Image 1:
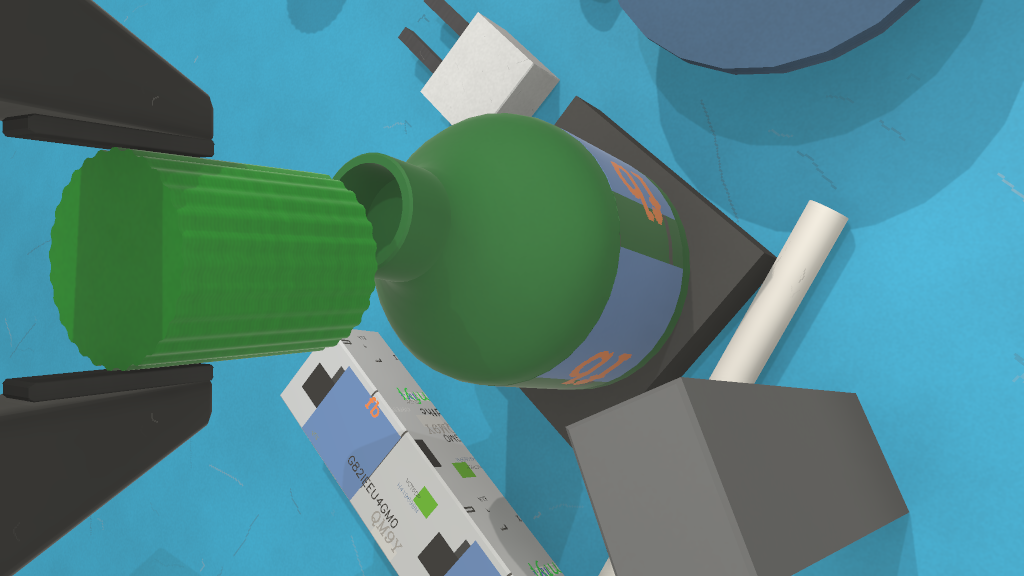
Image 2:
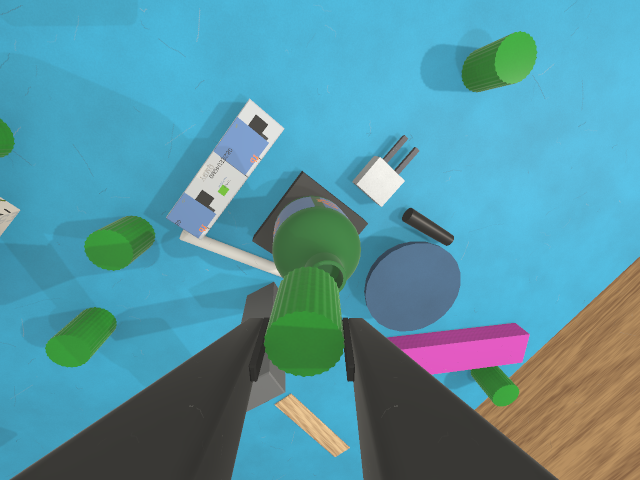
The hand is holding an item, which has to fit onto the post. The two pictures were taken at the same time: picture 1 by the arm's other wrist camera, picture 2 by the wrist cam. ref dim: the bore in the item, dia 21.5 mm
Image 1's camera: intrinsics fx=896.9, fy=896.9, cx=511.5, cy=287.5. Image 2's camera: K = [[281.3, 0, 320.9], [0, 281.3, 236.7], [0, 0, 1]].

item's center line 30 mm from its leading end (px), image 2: (304,341)
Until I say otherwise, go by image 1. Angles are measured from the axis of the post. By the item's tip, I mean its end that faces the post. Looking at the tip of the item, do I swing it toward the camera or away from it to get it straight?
Toward
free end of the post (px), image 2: (326,279)
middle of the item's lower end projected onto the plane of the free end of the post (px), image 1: (359,271)
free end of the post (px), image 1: (362,212)
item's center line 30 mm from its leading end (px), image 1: (124,259)
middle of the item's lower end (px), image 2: (308,293)
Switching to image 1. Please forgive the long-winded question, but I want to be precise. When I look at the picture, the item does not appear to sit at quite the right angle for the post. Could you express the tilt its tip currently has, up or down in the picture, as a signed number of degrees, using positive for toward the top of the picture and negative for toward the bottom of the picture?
+7°
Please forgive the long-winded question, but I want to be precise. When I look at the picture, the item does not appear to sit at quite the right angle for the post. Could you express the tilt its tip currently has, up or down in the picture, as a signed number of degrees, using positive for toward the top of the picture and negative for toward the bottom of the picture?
+7°
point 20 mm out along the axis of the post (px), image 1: (265,185)
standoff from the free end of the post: 10.7 mm
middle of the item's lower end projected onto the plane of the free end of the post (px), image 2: (306,282)
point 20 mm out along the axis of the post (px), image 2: (333,303)
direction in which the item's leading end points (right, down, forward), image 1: [0.54, -0.01, 0.84]
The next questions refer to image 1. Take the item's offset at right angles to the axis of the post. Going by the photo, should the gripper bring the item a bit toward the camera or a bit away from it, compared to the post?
A bit away from the camera, 2.1 mm.
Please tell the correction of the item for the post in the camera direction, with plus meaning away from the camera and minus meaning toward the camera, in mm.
+2.1 mm
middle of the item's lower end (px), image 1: (309,262)
